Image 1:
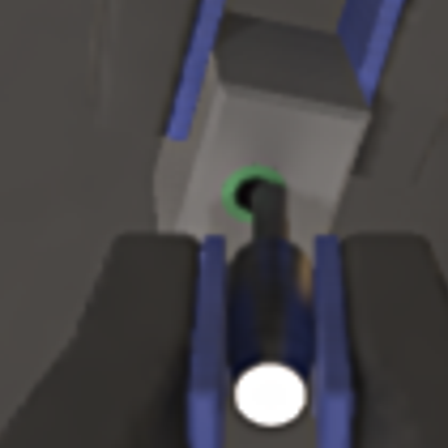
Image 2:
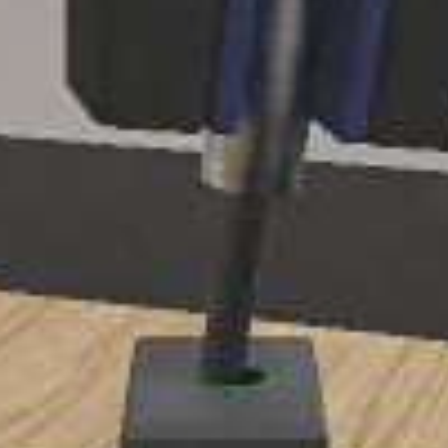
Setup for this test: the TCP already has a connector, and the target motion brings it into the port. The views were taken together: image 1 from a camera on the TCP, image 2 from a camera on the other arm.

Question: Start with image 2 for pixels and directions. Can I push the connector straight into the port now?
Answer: Not yet. Tilt the connector's tail end 8.1° to the left, pivoting on its tip. Move the connector 1.7 mm to the right and 0.5 mm away from the viewer. Then push it straight in.
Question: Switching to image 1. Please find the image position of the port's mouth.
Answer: x=254, y=194
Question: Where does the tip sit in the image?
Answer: x=270, y=194
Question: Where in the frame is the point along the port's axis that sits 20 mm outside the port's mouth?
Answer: x=277, y=294
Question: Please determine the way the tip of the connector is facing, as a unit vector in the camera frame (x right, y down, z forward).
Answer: [0.01, -0.43, 0.90]
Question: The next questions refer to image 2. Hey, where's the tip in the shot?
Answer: x=220, y=375
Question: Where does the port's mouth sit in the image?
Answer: x=239, y=376
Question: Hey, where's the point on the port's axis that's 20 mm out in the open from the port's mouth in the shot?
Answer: x=240, y=156
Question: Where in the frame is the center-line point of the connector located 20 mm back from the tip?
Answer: x=253, y=158
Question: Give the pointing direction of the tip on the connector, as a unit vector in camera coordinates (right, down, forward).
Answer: [-0.14, 0.91, 0.39]
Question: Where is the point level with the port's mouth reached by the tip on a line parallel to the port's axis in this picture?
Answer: x=220, y=378
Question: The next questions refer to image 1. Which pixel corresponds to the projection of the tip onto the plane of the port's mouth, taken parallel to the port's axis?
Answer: x=270, y=193
